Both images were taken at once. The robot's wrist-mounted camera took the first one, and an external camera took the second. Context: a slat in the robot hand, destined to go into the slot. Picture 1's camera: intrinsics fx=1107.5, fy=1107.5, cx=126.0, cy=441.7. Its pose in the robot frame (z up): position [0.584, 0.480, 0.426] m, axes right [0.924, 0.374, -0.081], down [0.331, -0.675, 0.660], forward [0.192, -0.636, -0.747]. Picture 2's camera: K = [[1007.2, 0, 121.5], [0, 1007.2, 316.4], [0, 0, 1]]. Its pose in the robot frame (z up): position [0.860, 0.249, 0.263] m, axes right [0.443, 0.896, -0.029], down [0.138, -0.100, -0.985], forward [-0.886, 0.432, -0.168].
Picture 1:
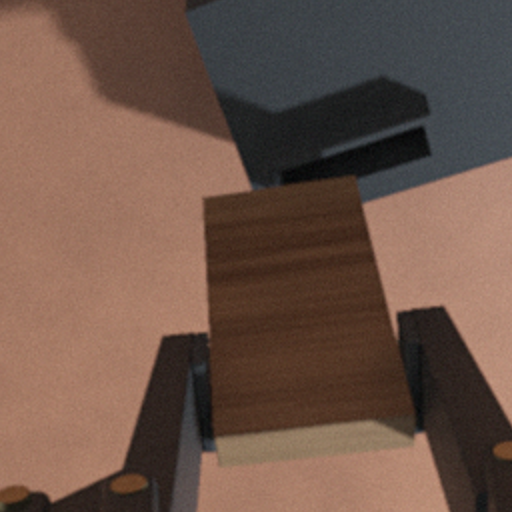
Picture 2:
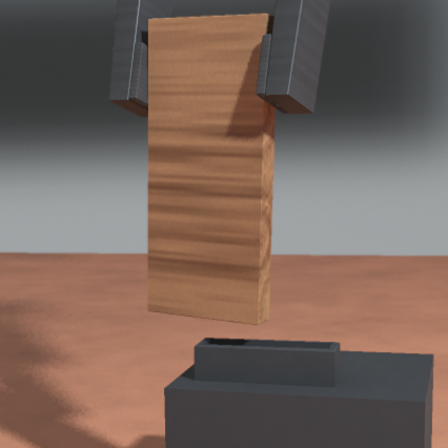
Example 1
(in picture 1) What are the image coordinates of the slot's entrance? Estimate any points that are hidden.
[351, 164]

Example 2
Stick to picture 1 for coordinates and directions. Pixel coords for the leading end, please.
[279, 200]

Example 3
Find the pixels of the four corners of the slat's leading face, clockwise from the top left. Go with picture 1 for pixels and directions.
[202, 196], [355, 175], [356, 204], [206, 225]

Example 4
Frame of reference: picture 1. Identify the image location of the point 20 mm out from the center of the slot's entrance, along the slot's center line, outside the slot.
[359, 213]

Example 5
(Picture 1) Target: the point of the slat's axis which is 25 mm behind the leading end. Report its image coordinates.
[289, 269]

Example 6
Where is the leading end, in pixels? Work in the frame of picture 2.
[207, 315]

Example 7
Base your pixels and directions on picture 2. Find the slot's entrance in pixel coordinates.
[266, 343]

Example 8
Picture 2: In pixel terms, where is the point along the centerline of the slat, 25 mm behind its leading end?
[208, 218]

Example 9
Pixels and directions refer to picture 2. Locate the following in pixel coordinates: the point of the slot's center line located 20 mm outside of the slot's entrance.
[266, 264]

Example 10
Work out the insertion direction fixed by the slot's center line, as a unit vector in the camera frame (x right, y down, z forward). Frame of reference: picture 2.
[0.03, 0.99, 0.17]

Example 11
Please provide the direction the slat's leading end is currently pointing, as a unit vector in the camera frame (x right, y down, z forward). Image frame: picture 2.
[0.00, 0.97, 0.22]

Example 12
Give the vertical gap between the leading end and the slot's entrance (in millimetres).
6.6

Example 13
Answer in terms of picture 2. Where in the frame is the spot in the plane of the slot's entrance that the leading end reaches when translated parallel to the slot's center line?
[207, 340]

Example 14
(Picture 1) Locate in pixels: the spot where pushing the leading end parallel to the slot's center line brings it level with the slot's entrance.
[278, 185]

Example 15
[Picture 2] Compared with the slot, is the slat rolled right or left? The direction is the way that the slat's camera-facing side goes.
Left

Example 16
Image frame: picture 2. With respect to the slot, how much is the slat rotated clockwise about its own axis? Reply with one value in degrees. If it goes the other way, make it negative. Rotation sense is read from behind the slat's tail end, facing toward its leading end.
13

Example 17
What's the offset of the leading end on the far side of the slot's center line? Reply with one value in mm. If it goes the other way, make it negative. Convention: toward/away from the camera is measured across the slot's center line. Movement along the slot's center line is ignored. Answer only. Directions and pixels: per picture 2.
4.1

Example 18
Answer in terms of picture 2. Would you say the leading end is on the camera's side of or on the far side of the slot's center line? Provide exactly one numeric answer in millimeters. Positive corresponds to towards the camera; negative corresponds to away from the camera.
-4.1

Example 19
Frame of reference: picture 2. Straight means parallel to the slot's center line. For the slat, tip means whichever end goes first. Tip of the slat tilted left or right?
Left

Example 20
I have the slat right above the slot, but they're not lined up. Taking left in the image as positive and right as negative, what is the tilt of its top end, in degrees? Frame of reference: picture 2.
-2°

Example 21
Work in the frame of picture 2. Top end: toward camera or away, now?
toward
